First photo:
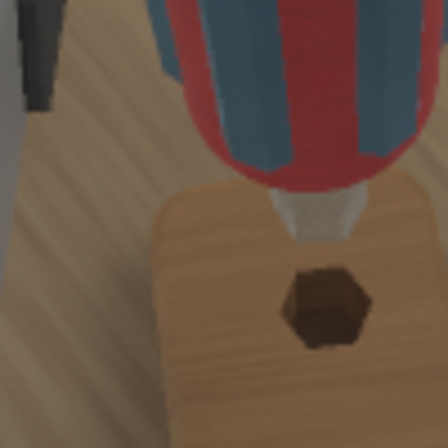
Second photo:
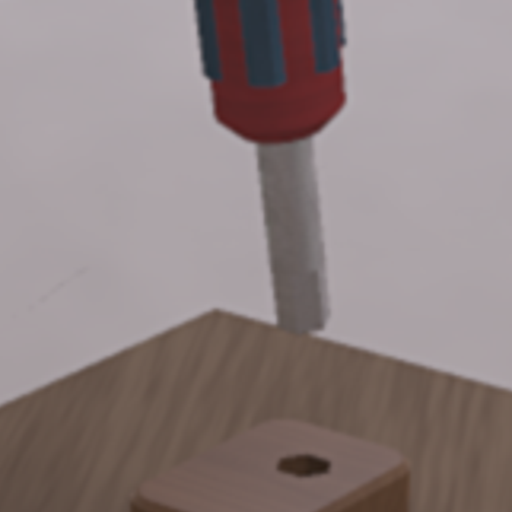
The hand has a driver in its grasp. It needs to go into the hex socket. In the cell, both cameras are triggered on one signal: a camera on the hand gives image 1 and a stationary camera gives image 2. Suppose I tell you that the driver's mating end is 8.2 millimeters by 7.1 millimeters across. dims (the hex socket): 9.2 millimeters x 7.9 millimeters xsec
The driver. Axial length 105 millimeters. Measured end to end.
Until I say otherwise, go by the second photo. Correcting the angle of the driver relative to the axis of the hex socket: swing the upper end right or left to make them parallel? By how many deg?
7° right
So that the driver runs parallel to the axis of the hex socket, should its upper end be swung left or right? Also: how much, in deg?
7° right
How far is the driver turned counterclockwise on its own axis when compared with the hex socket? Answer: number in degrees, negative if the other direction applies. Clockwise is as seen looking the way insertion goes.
-8
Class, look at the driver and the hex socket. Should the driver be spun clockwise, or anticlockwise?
anticlockwise
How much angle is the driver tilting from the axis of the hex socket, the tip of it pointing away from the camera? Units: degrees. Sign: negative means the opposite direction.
5
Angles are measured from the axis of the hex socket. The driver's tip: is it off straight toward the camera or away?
Away, by 5°.
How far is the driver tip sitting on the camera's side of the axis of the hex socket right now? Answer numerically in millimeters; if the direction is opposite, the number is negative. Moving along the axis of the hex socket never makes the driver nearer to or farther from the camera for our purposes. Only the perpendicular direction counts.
-1
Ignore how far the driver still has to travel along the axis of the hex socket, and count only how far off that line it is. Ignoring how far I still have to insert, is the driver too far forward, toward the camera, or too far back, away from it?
It's too far back.
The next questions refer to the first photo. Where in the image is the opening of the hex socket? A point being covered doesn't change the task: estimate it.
(326, 307)
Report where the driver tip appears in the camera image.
(319, 204)
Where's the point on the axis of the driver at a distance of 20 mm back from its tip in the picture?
(314, 130)
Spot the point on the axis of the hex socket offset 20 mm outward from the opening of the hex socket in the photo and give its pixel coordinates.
(329, 218)
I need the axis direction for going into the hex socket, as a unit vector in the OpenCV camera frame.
[0.00, 0.59, 0.81]
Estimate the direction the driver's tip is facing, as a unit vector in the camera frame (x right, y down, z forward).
[0.04, 0.47, 0.88]
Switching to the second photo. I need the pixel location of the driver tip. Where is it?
(304, 324)
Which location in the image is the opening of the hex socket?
(303, 465)
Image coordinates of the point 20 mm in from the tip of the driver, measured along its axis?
(290, 199)
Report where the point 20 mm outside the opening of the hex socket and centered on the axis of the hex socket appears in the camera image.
(307, 342)
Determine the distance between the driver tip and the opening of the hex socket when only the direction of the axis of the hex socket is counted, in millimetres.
23
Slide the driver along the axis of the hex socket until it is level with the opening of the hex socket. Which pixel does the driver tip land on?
(300, 463)
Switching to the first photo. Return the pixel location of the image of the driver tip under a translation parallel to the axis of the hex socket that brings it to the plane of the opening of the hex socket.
(317, 305)
